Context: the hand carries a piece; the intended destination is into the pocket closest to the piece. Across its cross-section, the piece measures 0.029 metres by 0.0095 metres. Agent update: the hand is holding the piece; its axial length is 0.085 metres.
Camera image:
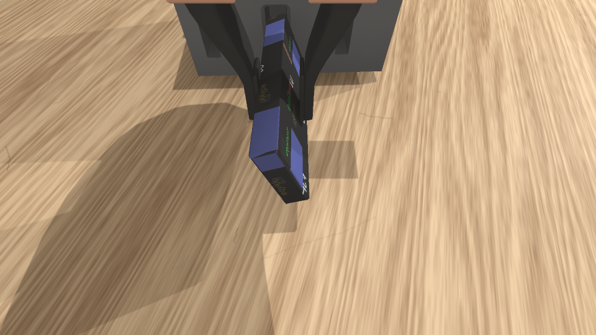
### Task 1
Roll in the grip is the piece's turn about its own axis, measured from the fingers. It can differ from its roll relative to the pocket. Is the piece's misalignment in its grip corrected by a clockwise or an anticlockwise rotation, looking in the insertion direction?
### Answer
Clockwise
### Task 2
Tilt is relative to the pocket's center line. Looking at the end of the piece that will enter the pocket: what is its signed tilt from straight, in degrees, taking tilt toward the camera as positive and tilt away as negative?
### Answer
-4°
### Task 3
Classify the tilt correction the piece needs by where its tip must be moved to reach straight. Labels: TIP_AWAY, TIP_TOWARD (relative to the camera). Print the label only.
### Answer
TIP_TOWARD
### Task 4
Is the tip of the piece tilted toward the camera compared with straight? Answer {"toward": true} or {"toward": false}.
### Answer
{"toward": false}
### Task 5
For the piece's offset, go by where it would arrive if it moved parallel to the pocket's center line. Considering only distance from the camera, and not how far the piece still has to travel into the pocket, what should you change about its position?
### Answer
Move it closer to the camera
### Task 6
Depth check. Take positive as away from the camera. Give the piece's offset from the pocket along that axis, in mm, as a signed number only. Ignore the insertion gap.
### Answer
+0.9
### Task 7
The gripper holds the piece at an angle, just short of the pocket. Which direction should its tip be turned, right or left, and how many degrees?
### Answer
Left, 3 degrees
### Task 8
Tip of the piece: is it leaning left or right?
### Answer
Right.
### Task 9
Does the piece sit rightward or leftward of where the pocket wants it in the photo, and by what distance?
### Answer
Rightward, 4.9 mm
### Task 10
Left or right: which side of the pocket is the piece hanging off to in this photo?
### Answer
right
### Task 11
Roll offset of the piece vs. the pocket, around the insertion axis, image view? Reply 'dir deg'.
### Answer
ccw 20
